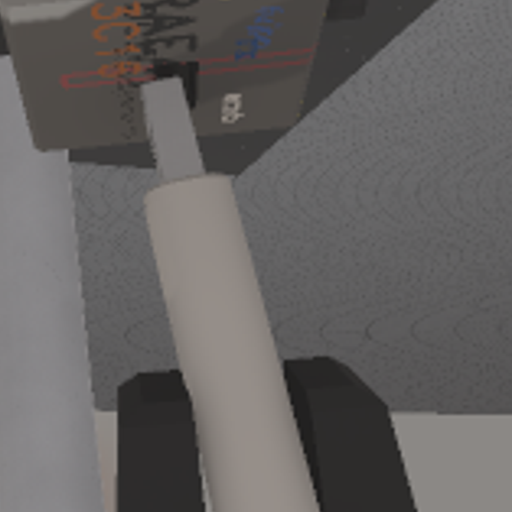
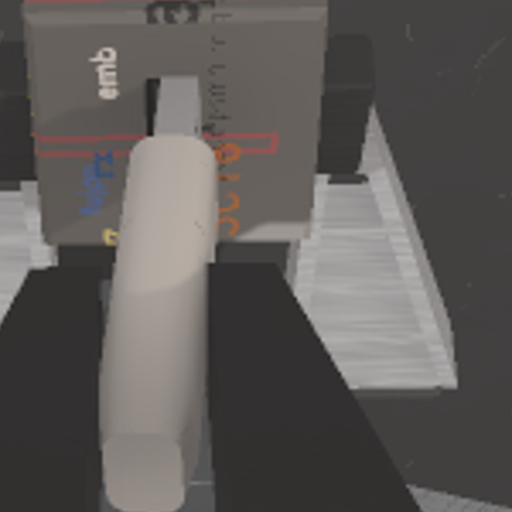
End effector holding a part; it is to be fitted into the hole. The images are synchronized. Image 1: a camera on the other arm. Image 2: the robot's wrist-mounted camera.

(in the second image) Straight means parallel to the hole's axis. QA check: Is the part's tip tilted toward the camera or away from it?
The tip is tilted 4° away from the camera.
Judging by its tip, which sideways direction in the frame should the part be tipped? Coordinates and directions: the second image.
Left
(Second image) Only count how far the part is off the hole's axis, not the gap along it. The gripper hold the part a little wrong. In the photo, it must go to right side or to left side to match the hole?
Left side
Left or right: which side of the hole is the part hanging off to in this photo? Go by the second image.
right
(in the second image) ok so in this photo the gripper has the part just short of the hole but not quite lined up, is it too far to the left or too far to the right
too far to the right
